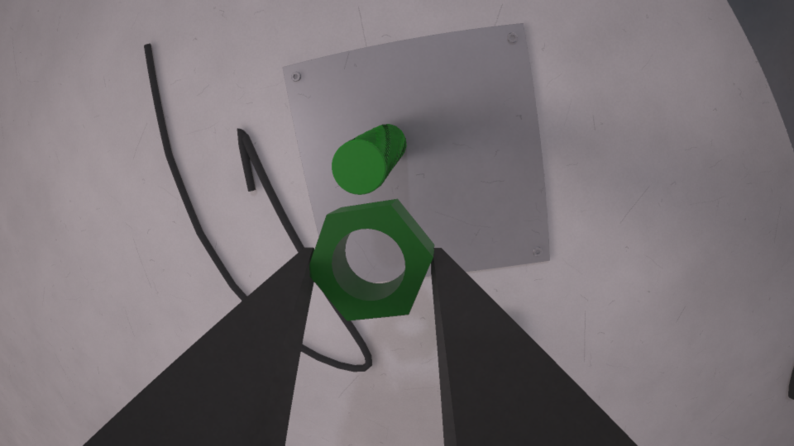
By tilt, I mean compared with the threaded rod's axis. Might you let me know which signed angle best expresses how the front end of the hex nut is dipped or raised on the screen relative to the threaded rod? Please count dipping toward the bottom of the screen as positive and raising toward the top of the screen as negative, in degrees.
+9°
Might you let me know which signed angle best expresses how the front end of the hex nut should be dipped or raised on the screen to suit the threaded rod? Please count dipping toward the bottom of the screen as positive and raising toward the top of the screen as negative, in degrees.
-9°
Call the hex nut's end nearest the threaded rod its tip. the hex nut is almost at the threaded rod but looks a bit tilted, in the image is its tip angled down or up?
its tip is angled down.
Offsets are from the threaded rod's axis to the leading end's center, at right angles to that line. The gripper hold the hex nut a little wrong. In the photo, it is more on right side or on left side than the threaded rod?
Right side
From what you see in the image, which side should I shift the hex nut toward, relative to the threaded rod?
The left
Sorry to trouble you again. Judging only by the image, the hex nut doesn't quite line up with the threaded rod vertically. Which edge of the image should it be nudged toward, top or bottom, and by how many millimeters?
Top, 19.6 mm
